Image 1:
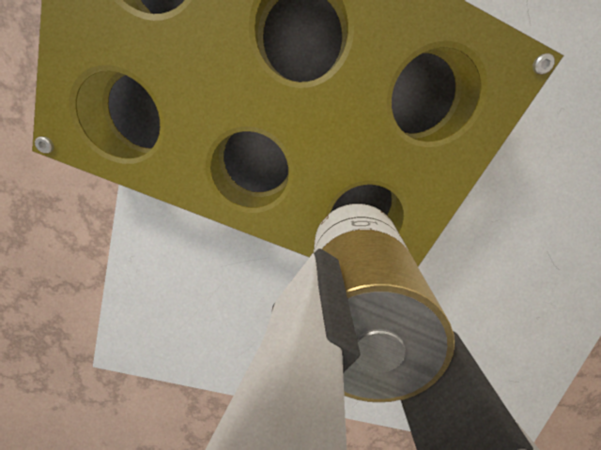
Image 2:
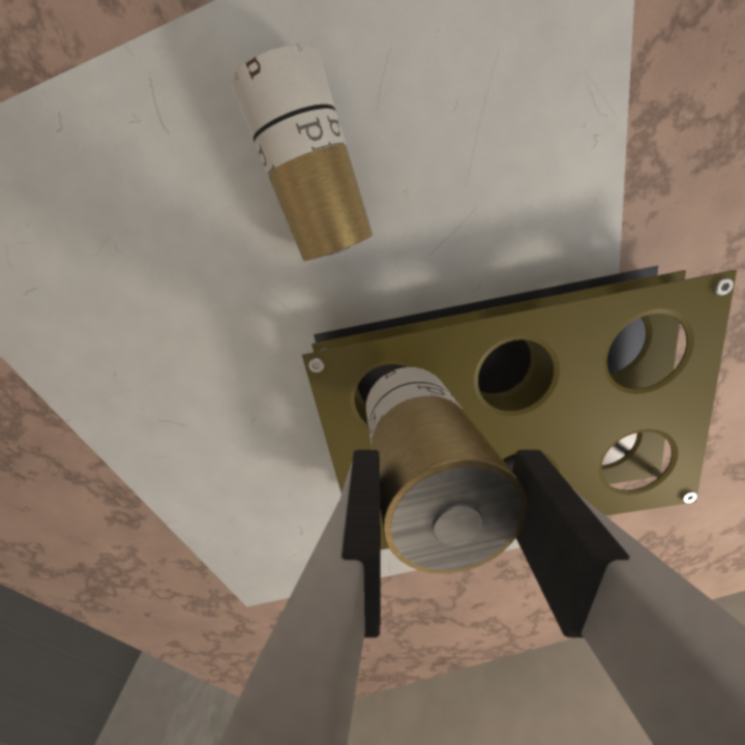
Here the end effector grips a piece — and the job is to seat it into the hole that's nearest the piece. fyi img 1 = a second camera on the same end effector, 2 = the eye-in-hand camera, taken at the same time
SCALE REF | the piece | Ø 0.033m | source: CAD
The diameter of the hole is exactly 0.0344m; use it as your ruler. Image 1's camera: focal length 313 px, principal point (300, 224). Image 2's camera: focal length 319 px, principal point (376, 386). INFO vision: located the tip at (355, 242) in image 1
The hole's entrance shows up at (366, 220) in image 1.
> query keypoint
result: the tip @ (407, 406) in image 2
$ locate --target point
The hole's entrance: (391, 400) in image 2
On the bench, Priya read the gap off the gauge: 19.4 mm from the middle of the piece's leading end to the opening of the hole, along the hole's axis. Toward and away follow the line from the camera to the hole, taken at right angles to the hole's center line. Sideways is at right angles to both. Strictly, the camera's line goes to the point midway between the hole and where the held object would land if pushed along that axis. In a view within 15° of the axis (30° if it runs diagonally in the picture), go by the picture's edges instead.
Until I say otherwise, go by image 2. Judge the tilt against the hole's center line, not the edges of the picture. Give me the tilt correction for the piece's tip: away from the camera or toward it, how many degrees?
Away from the camera, 3°
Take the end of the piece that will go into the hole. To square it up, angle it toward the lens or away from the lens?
Away from the lens
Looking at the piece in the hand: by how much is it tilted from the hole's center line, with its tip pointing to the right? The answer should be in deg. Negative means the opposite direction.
-5
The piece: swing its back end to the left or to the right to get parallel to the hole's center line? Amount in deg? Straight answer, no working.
5° left
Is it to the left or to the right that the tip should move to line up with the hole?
Left
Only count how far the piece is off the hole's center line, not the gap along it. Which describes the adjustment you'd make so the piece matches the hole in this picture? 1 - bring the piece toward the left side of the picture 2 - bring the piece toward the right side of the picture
1
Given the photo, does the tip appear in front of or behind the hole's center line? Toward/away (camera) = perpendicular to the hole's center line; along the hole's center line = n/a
In front
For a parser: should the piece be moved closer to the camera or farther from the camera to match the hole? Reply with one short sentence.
It should be moved farther from the camera.
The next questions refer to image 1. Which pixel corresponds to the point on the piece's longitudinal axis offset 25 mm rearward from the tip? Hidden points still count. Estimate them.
(361, 272)
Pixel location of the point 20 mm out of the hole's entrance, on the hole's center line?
(375, 240)
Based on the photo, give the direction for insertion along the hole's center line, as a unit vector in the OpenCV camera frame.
[0.02, -0.41, 0.91]
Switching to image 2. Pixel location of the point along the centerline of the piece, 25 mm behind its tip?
(421, 438)
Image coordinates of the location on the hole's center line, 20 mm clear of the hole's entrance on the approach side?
(393, 419)
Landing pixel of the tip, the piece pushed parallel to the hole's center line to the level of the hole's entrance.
(403, 389)
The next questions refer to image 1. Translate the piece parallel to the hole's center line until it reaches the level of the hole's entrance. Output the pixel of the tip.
(350, 223)
